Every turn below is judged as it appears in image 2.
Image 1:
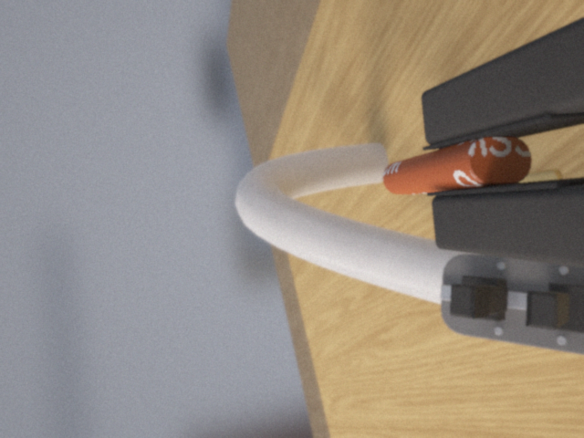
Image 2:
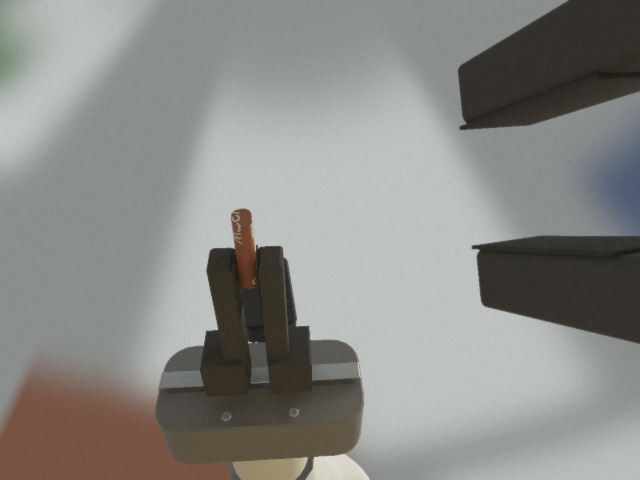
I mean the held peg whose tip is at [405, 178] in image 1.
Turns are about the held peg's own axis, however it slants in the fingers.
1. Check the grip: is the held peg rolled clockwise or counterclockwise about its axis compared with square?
counterclockwise
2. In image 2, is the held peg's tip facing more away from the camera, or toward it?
toward
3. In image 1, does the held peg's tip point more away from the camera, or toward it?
away
